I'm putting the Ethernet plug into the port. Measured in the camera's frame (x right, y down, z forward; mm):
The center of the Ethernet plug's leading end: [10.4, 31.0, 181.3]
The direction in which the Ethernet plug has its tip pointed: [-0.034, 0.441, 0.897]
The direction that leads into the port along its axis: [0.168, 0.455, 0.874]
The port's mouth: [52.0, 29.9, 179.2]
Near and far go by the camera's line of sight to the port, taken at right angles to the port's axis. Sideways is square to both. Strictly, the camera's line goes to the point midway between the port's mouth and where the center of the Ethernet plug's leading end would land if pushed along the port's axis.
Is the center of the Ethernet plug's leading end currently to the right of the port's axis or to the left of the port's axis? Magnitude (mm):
Left, 41 mm
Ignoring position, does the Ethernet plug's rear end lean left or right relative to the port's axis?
Right
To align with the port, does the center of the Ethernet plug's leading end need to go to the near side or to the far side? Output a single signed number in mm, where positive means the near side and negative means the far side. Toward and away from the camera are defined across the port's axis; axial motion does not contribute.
-1
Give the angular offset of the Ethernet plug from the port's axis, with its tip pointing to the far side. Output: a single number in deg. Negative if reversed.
1
